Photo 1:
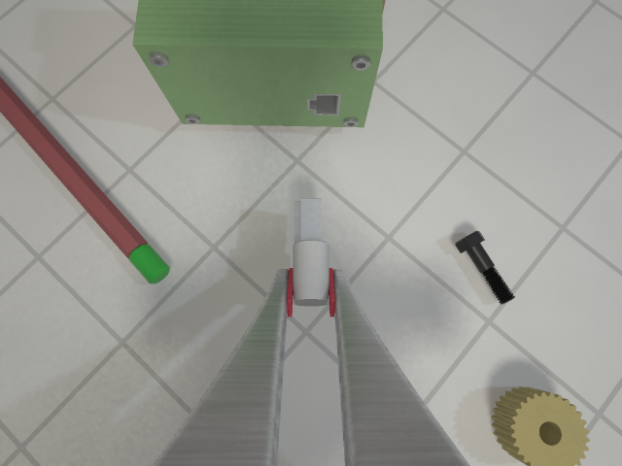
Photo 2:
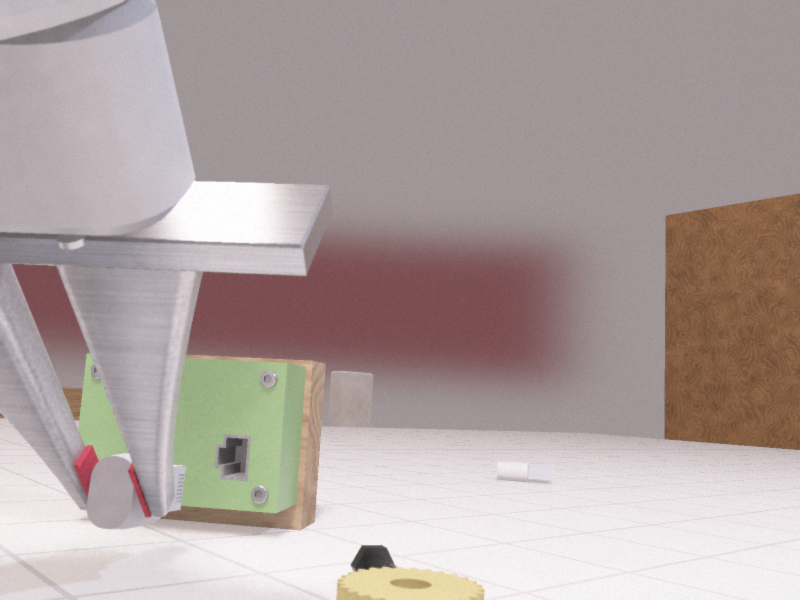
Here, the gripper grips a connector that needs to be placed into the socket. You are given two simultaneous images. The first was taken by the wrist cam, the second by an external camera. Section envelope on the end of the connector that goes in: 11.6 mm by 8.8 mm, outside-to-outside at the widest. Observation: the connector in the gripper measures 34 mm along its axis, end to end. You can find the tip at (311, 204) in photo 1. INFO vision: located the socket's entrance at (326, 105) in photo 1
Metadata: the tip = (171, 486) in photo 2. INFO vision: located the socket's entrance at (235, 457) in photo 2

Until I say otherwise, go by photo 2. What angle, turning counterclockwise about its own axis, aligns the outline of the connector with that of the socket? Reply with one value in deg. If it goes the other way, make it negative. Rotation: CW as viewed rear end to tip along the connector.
0
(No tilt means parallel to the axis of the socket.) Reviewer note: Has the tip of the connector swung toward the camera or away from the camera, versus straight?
The tip has swung 2° away from the camera.
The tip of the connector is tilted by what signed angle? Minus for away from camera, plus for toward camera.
-2°
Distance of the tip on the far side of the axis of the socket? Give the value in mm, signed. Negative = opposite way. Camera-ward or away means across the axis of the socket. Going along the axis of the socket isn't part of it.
6
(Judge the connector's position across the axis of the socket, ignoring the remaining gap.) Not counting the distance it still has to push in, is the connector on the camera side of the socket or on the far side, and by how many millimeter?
On the far side, 6 mm.
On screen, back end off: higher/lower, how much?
Higher, 3°
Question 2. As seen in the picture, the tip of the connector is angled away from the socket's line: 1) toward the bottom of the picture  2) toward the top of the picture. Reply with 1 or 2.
1
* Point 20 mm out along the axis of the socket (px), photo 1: (325, 158)
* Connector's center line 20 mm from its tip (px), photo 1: (311, 260)
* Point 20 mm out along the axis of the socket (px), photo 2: (210, 462)
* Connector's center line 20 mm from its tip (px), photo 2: (138, 489)
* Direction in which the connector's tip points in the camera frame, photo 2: [0.12, 0.21, 0.97]
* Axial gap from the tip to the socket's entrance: 34 mm
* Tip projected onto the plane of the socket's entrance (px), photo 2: (219, 475)
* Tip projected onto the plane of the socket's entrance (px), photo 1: (313, 113)
